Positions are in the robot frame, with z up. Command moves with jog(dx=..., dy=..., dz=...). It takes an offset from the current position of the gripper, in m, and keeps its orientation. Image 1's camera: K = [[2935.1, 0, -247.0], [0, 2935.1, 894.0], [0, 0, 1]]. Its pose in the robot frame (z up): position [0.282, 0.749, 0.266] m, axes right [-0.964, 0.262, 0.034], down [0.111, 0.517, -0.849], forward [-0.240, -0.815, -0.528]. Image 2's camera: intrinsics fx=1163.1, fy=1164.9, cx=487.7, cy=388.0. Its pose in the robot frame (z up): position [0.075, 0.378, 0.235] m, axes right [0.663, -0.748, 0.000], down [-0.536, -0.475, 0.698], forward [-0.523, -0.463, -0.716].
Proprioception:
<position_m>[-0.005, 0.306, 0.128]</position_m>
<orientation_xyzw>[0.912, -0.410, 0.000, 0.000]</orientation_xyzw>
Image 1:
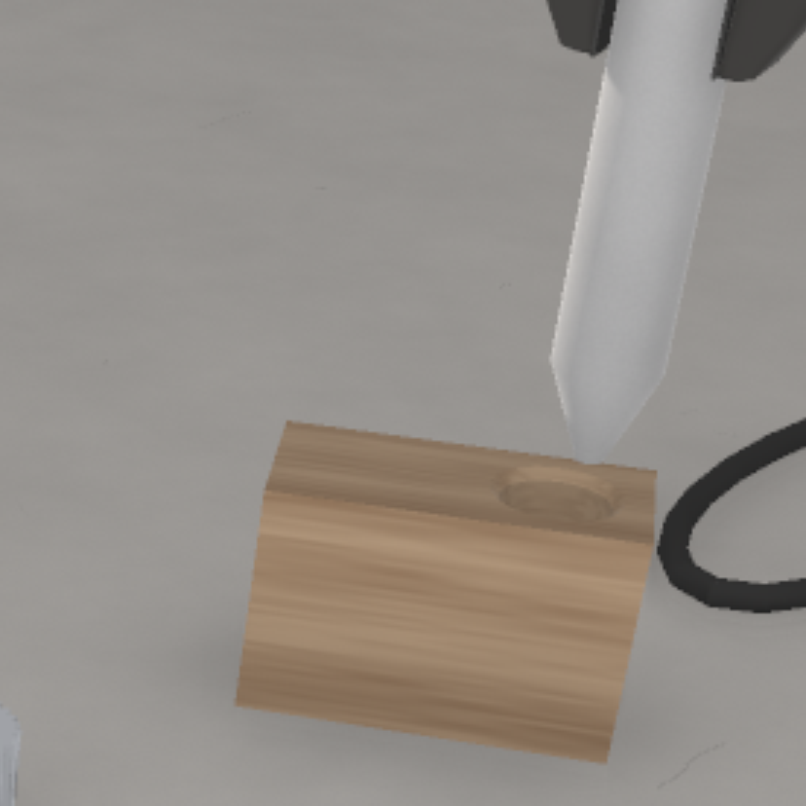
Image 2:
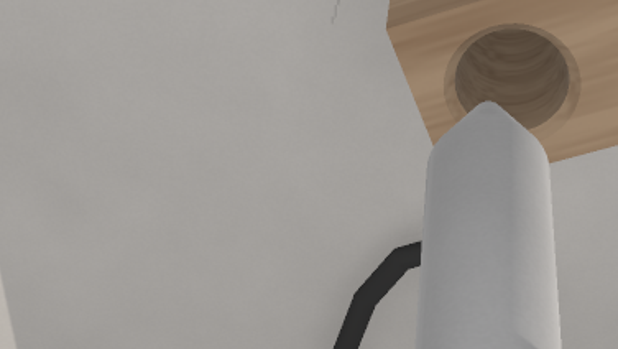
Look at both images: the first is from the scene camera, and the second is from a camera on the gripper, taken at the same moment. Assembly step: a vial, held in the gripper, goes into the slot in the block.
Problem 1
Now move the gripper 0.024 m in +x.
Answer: jog(dx=0.024, dy=0.000, dz=0.000)

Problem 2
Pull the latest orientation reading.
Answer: [0.912, -0.410, 0.000, 0.000]
